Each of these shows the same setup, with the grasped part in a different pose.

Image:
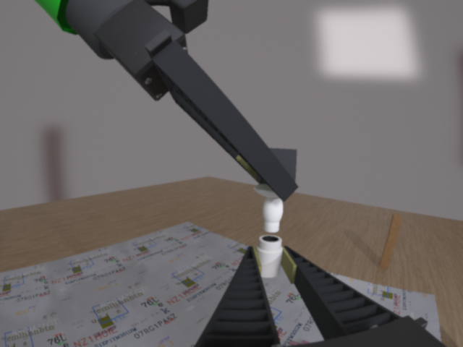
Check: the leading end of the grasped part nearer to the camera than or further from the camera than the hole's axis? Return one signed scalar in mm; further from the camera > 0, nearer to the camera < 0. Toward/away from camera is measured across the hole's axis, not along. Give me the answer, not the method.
0
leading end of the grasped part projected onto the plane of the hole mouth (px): (270,238)

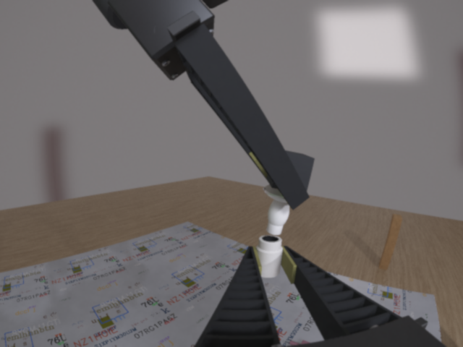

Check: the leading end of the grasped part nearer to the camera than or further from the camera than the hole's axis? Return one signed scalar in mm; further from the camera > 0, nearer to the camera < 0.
0
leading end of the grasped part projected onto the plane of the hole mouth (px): (273,238)

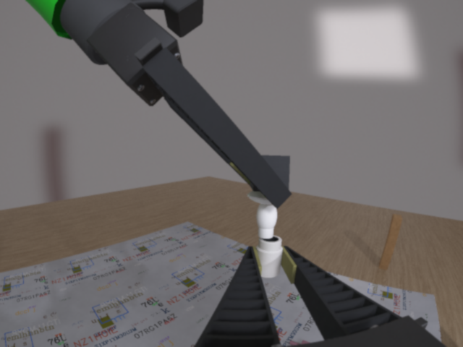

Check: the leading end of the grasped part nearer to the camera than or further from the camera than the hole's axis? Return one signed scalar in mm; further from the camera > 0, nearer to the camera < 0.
-1
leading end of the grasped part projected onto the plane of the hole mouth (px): (265,238)
